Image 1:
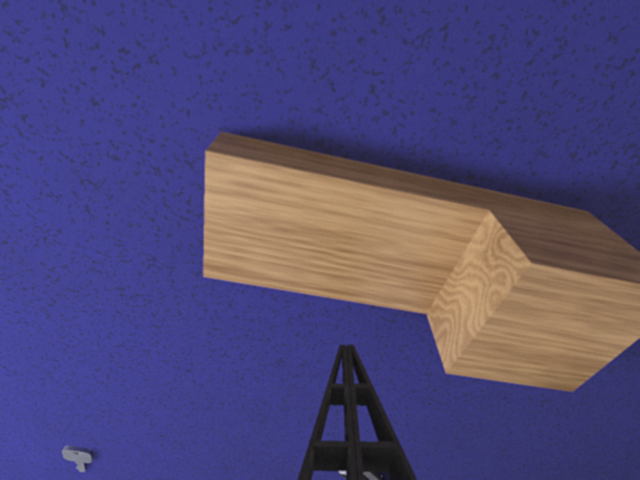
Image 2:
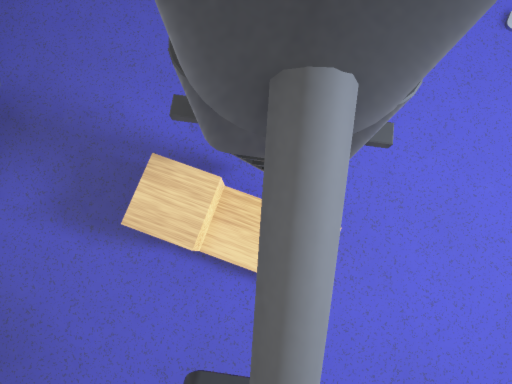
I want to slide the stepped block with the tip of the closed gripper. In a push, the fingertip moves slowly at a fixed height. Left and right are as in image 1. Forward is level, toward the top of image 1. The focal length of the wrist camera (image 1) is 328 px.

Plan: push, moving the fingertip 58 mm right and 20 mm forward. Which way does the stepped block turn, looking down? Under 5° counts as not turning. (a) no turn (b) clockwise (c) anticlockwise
c
